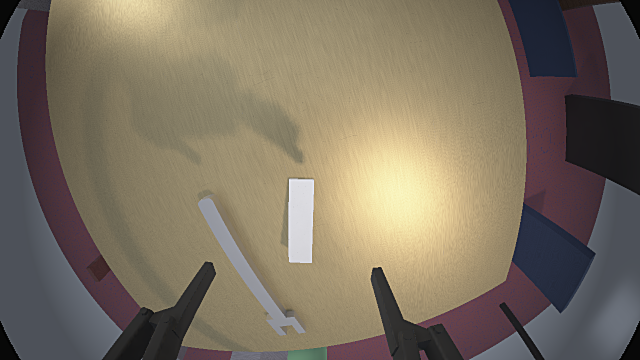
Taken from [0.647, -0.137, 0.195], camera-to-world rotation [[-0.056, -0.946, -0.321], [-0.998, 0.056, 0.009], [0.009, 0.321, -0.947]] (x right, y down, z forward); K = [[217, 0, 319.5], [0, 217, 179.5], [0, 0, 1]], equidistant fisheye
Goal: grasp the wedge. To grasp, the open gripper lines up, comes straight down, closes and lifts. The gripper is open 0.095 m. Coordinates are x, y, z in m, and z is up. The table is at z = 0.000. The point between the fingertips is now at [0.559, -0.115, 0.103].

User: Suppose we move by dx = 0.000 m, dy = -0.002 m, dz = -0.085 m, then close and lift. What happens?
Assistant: The fingers miss it, and close on air.

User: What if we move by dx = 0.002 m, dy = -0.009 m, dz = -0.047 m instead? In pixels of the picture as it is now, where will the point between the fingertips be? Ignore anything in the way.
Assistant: [307, 229]

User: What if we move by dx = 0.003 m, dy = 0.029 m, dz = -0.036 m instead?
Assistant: [255, 237]
